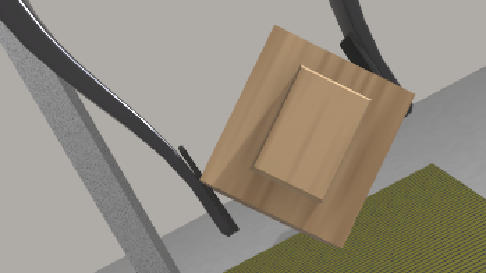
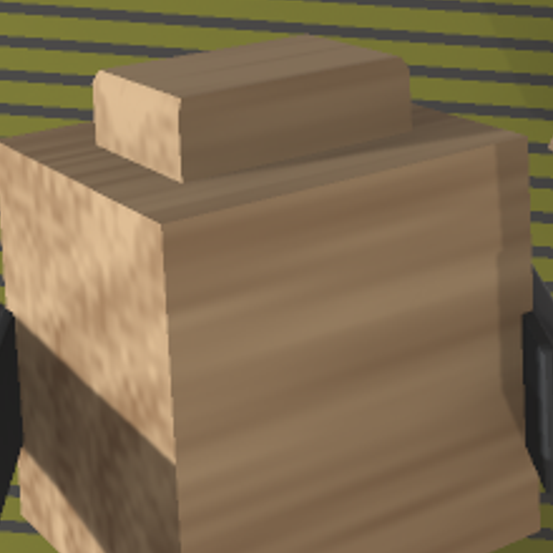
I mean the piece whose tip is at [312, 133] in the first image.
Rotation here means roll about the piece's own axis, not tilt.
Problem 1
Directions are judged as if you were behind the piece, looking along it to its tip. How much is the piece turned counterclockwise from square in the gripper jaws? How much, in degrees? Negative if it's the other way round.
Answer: -30.1

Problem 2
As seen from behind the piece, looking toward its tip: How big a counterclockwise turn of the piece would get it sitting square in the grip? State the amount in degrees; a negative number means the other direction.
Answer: +30.1
